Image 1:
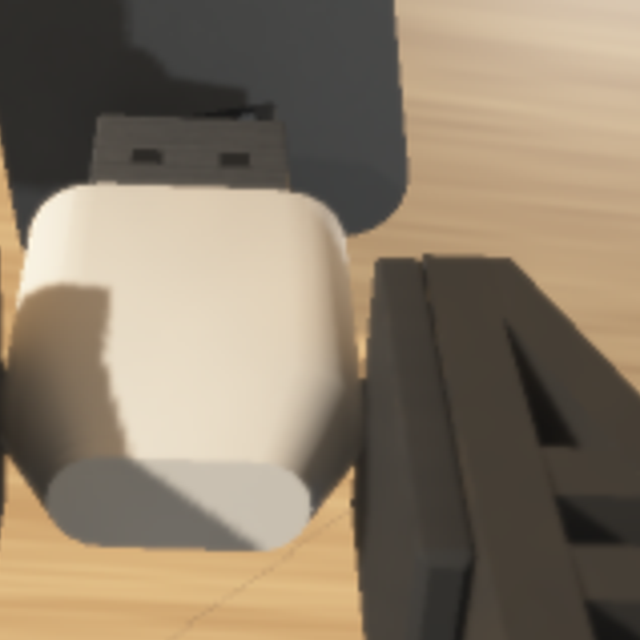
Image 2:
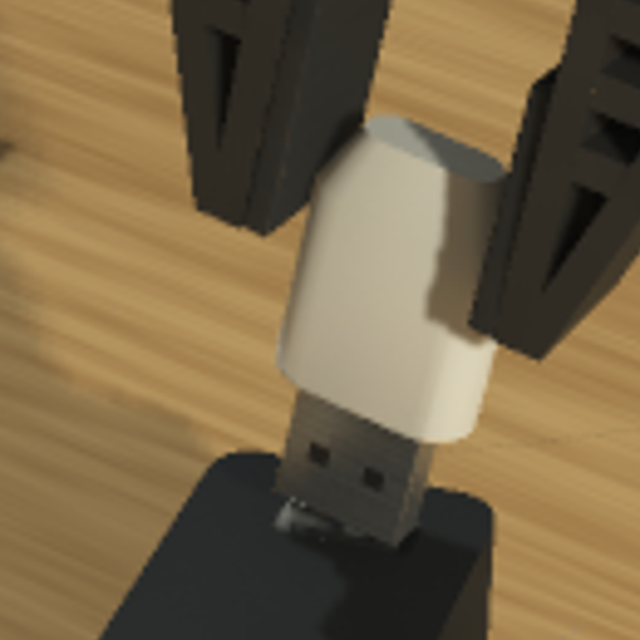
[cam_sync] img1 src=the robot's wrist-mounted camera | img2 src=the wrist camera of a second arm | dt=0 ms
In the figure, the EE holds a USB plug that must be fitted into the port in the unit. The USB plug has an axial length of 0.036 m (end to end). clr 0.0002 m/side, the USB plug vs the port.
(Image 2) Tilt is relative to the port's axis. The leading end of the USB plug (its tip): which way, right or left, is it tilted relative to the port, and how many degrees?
Left, 10°
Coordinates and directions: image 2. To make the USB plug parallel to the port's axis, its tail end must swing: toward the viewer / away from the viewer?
toward
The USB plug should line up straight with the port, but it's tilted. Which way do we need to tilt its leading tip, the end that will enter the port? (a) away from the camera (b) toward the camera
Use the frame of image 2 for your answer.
a
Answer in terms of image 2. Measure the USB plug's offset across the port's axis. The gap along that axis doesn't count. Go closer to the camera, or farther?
Farther.
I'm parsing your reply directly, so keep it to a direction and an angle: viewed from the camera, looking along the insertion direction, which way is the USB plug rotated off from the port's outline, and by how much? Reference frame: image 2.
clockwise 9°
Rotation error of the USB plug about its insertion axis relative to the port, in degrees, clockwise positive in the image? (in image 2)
+9
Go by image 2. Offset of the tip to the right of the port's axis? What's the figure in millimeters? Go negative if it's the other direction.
-0.4
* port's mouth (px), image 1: [187, 152]
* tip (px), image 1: [191, 148]
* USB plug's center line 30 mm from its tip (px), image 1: [181, 425]
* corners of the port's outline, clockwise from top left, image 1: [88, 134], [276, 101], [284, 170], [100, 202]
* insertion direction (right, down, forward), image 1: [-0.15, -0.43, 0.89]
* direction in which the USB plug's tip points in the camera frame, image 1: [0.00, -0.53, 0.85]
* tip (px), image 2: [344, 509]
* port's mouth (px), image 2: [349, 525]
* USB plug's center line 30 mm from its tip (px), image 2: [418, 214]
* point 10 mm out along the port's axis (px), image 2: [351, 431]
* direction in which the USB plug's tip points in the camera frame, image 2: [-0.25, 0.83, 0.49]
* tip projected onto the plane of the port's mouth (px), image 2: [343, 534]
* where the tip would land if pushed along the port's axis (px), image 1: [185, 133]
